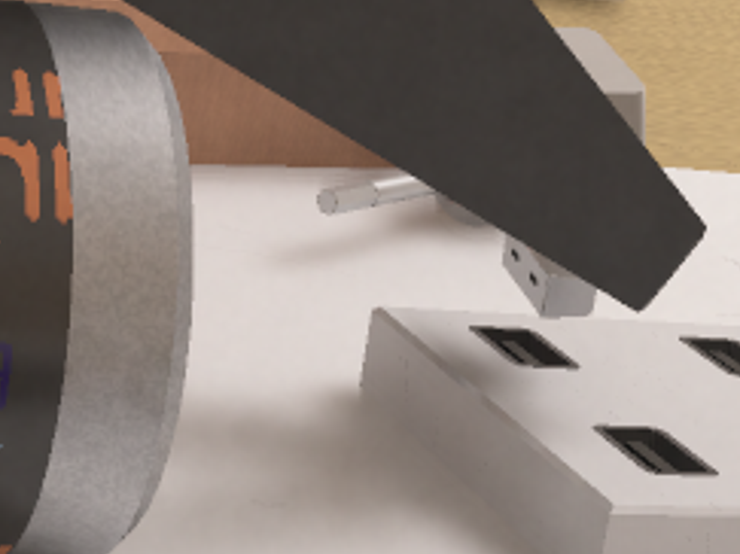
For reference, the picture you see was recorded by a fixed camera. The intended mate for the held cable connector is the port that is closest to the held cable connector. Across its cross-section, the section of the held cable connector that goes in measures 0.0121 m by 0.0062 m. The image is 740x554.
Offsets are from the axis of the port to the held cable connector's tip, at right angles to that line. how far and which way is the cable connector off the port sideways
1.3 mm right
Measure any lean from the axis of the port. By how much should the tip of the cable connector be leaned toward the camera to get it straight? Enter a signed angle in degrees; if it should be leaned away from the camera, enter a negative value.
14°
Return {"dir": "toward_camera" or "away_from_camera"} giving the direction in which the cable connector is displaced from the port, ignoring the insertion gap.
{"dir": "toward_camera"}
